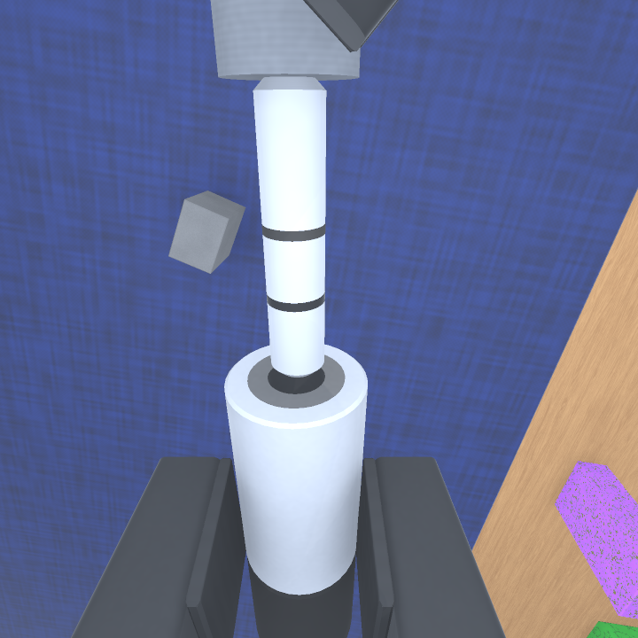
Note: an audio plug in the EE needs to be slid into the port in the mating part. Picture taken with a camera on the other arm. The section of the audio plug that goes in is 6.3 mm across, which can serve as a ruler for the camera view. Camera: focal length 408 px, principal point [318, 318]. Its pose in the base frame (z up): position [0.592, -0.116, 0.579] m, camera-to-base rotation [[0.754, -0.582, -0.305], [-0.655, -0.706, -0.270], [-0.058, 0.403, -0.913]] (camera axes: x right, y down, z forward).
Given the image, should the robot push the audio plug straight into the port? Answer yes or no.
Yes. It's lined up and straight, so push it straight in.

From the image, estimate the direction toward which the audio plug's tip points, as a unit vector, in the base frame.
[-0.66, -0.75, -0.08]

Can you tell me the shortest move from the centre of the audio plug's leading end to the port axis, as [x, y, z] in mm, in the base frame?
[-0.2, 0.2, -0.2]

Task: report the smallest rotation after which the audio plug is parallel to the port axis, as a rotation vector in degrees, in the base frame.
[0, 0, 0]
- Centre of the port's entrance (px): [296, 376]
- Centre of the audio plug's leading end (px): [298, 366]
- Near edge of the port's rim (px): [296, 394]
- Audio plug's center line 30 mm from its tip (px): [289, 77]
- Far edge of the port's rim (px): [296, 360]
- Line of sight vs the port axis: 54°
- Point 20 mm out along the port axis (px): [291, 213]
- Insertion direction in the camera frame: [0.00, 0.88, 0.47]
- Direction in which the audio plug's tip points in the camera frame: [0.00, 0.88, 0.47]
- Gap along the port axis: 1.6 mm
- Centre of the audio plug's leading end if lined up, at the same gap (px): [296, 365]
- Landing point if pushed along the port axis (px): [298, 377]
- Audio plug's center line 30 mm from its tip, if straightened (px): [289, 77]
